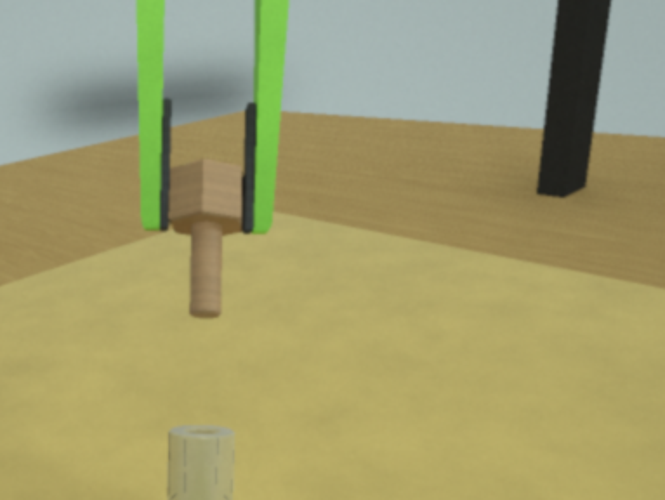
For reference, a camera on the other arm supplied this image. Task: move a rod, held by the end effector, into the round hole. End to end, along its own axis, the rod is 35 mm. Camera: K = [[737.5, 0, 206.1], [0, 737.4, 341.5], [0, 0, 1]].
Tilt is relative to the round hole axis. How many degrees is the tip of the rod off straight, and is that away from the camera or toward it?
13°, toward the camera
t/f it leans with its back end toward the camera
false
